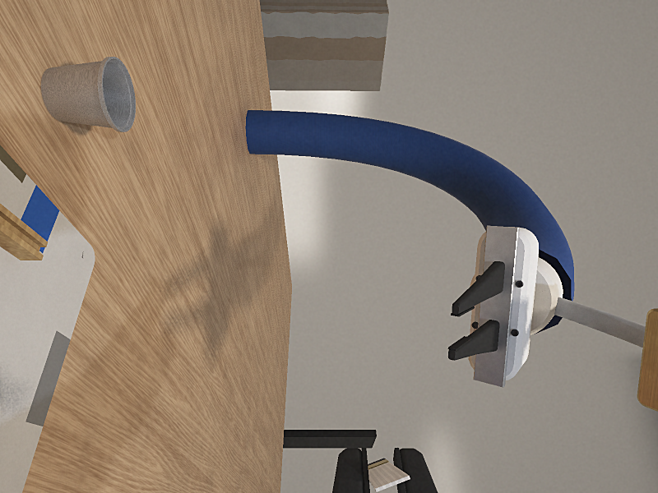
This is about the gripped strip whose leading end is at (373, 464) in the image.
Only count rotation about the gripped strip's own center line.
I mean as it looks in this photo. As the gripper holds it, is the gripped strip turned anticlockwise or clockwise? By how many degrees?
anticlockwise, 18.6°
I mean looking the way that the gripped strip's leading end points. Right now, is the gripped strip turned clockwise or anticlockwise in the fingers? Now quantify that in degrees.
anticlockwise, 18.6°
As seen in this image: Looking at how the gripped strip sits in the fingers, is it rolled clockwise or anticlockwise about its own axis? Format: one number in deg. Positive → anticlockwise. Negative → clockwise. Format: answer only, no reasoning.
18.6
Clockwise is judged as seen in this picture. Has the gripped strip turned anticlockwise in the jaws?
yes
